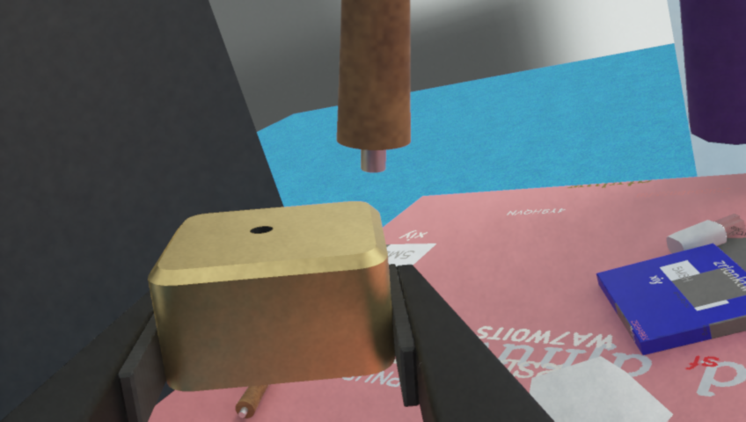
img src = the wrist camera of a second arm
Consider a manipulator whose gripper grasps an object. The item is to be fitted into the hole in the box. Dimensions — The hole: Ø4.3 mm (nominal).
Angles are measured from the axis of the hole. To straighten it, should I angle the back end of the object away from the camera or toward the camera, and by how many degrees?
Away from the camera, 3 degrees
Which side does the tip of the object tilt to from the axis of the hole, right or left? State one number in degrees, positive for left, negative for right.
5
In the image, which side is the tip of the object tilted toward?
Left
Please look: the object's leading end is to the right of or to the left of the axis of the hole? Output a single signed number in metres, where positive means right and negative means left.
0.0198
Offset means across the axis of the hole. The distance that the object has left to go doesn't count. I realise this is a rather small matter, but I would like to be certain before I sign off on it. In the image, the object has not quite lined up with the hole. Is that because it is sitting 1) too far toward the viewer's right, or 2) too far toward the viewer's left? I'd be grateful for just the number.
1
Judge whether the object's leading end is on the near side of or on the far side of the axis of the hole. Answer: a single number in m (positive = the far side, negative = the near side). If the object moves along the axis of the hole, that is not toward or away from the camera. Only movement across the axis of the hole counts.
-0.0155
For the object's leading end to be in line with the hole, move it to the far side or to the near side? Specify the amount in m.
far side, 0.0155 m
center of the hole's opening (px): (261, 229)
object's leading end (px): (373, 169)
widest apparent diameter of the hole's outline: 24 px
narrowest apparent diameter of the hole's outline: 7 px
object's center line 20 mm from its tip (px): (375, 40)
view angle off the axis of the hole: 72°
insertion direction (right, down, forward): [0.07, 0.95, 0.31]
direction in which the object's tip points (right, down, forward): [-0.01, 0.94, 0.35]
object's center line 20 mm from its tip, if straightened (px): (363, 39)
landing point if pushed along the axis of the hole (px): (379, 247)
